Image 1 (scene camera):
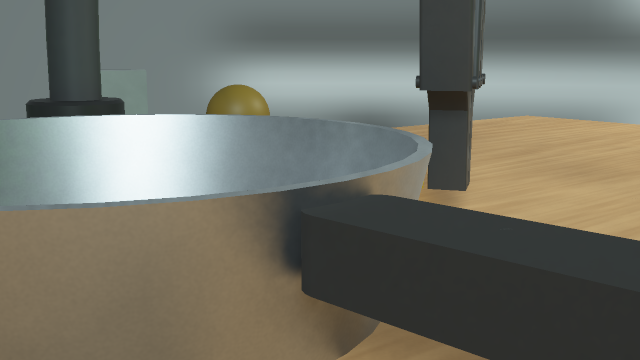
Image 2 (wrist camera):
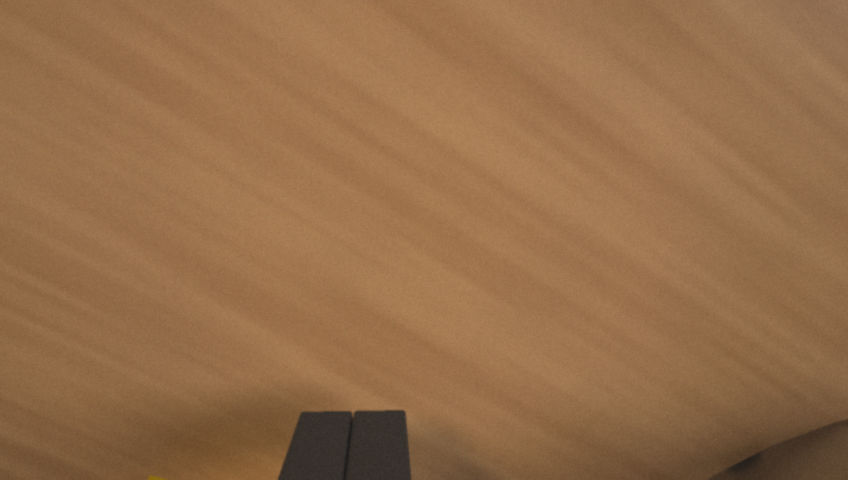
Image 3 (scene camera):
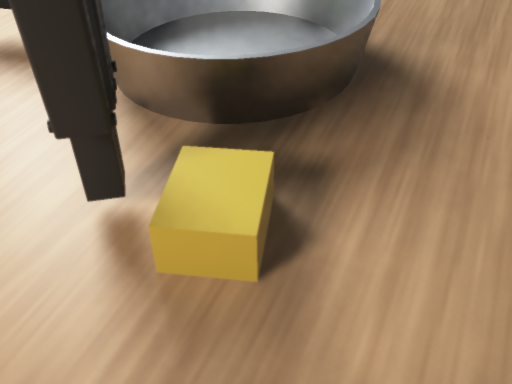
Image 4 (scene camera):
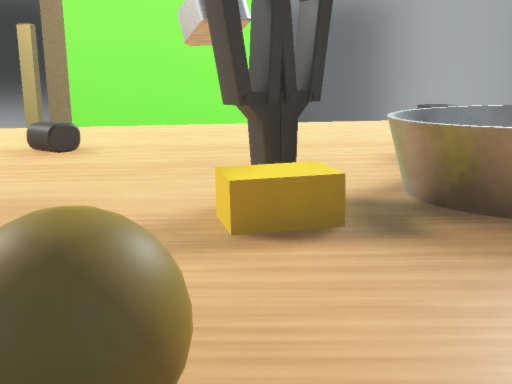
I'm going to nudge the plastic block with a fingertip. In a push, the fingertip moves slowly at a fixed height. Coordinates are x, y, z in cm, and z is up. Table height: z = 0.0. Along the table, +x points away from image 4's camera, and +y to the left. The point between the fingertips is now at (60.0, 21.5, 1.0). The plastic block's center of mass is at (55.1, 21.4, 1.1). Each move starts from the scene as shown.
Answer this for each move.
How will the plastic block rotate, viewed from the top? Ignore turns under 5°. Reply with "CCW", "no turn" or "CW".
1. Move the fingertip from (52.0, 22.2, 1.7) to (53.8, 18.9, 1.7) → CCW
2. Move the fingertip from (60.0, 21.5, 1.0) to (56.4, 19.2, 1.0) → CW
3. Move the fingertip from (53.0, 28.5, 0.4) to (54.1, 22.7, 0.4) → CCW
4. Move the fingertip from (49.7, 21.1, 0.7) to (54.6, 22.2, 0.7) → CW
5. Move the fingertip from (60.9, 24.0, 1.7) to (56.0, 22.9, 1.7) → CCW
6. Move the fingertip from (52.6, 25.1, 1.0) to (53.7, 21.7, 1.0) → CCW
